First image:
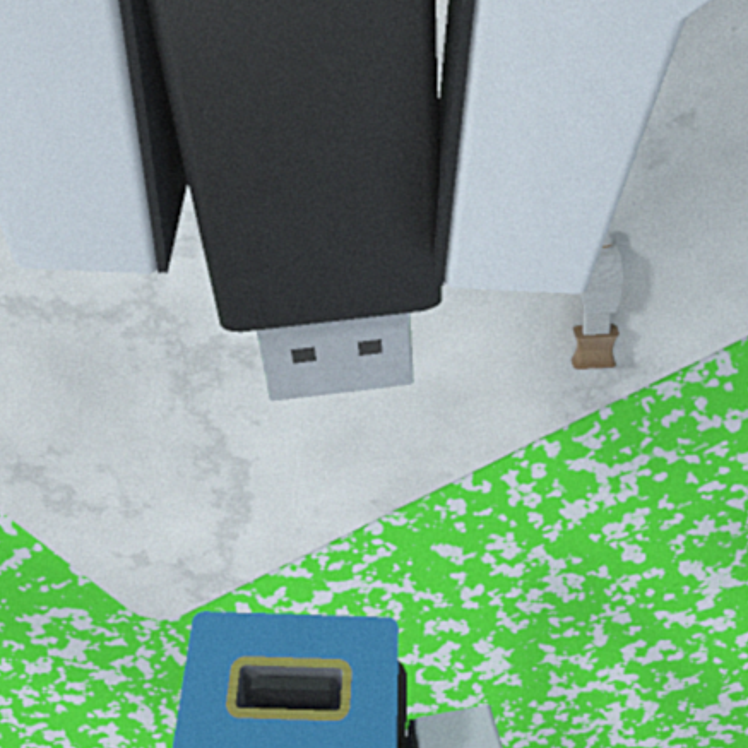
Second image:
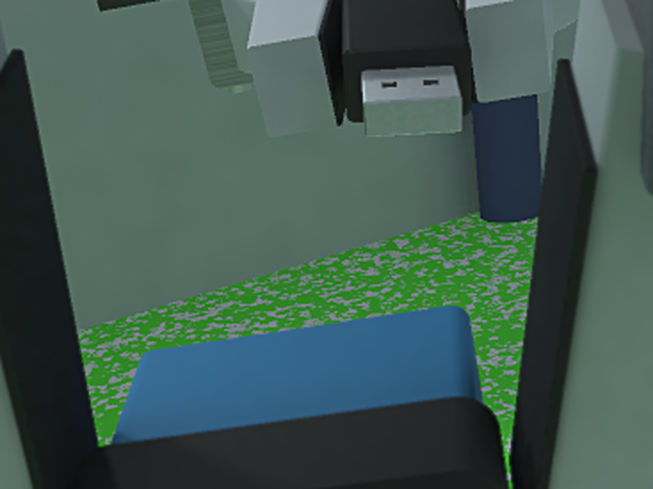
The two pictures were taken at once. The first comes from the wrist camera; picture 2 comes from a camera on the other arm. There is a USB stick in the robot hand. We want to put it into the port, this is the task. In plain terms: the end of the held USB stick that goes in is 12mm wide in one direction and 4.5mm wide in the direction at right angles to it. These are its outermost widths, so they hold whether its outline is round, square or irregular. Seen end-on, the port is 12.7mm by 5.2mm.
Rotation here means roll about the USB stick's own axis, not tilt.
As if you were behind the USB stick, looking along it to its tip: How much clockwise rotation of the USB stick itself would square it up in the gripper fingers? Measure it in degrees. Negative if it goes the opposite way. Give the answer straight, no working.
8
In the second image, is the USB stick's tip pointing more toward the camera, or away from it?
toward
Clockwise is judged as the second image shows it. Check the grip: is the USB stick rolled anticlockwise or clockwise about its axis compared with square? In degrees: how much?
clockwise, 8°
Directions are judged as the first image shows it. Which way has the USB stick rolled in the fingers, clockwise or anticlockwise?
anticlockwise
